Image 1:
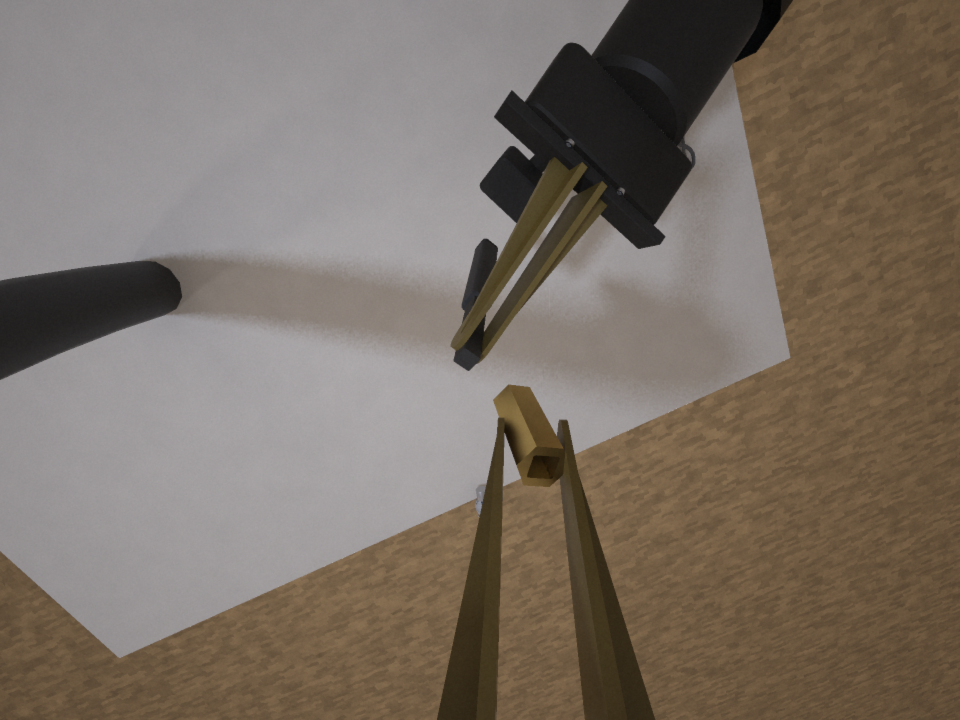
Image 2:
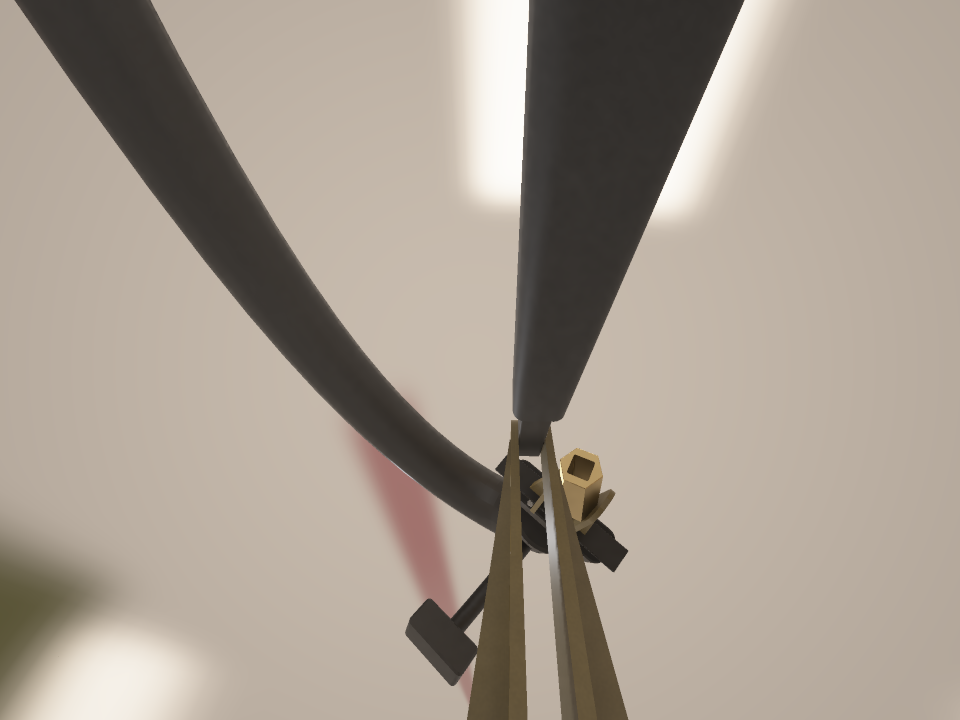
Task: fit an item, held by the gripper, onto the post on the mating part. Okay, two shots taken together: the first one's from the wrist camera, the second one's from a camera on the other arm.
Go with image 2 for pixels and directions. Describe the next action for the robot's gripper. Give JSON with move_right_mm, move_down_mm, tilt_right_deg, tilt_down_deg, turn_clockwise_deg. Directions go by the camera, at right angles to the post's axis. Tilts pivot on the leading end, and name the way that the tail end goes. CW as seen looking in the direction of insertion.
{"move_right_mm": -24.0, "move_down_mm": -6.6, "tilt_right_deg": -5, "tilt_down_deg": -14, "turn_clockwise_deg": 25}
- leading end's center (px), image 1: (514, 402)
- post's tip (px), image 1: (466, 359)
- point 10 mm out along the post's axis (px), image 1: (464, 372)
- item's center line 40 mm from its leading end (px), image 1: (540, 460)
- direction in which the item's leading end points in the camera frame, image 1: [-0.14, -0.44, 0.89]
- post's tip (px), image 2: (528, 444)
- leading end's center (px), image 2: (581, 467)
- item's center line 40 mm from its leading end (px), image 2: (577, 500)
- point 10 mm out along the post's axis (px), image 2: (526, 450)
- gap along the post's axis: 0.0167 m
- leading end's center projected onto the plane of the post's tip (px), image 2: (587, 459)
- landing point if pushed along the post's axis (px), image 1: (514, 380)
